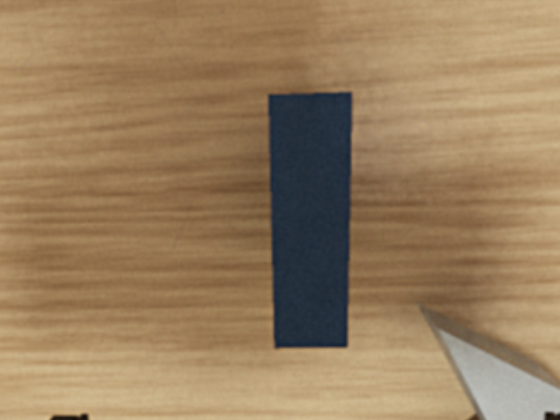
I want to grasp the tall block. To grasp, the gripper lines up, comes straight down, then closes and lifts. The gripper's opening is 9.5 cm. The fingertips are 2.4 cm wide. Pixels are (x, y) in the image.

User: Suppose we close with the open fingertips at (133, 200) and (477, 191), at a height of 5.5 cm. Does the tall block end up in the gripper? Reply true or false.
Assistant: true
